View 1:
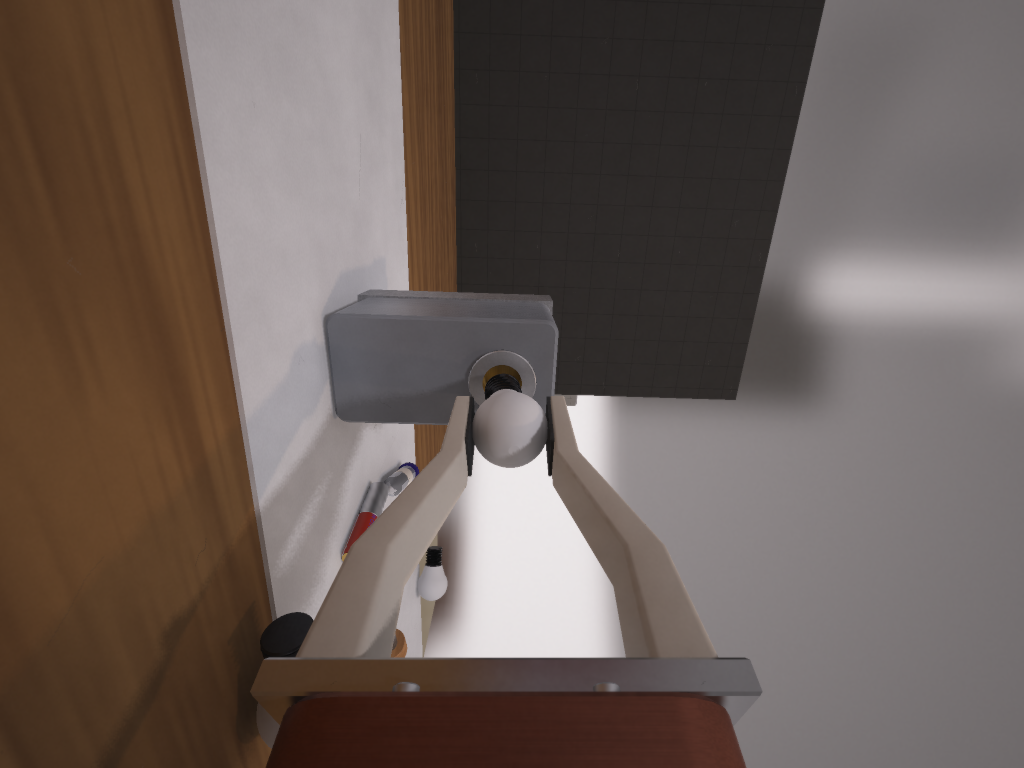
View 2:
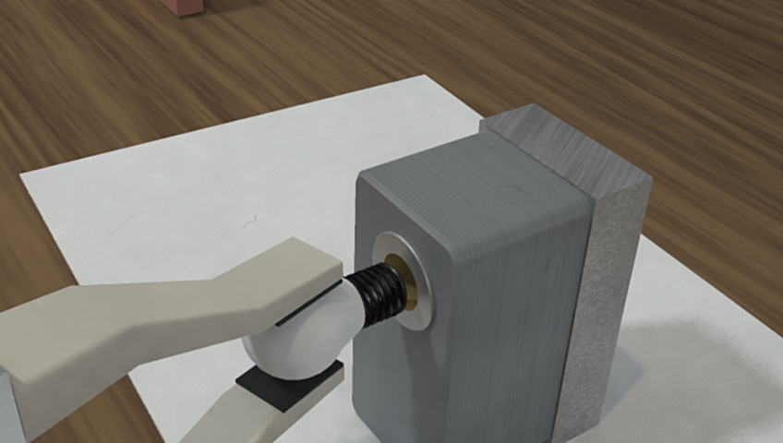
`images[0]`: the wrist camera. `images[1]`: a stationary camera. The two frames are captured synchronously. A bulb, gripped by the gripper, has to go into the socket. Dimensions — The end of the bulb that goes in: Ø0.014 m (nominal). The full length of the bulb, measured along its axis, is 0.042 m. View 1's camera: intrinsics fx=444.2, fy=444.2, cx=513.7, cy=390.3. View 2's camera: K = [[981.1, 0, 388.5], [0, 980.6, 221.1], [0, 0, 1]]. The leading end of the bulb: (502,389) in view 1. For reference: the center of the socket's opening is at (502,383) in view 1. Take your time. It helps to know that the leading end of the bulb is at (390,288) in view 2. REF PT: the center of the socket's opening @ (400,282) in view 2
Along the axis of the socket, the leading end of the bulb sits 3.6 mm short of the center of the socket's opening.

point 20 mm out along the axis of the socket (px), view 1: (500,402)
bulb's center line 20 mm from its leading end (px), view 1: (507,414)
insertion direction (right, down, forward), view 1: [0.00, -0.34, 0.94]
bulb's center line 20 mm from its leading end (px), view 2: (326,313)
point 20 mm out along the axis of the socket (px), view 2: (332,309)
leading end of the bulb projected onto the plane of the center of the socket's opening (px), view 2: (402,283)
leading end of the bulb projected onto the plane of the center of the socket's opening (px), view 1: (502,386)
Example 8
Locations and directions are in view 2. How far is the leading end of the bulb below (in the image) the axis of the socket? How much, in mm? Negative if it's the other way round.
0.5
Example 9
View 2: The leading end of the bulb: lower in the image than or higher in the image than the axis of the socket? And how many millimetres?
0.5 mm lower
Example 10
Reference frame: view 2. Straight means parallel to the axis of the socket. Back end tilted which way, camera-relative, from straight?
Toward the camera.
